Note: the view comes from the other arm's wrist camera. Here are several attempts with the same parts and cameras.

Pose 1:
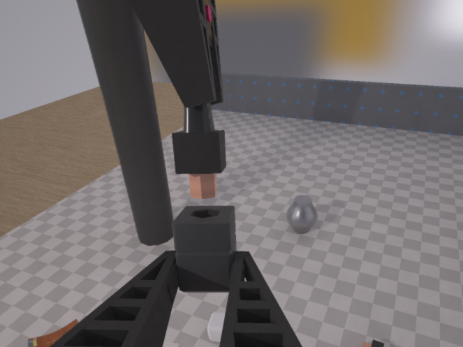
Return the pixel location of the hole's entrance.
(205, 213)
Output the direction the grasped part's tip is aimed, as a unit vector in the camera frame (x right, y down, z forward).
[0.02, 0.94, 0.34]

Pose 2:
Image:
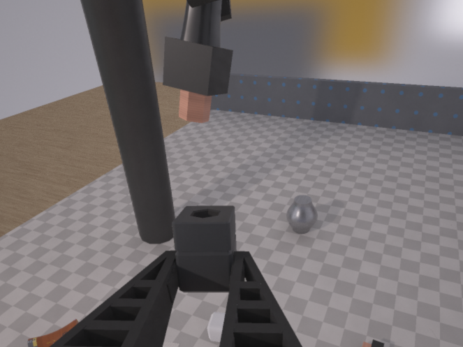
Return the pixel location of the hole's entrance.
(205, 213)
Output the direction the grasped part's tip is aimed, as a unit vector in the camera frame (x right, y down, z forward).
[-0.18, 0.86, 0.48]

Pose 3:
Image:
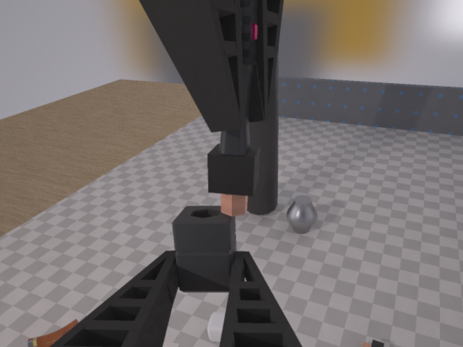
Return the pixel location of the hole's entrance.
(205, 213)
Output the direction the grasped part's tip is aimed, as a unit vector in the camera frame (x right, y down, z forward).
[-0.04, 0.88, 0.47]
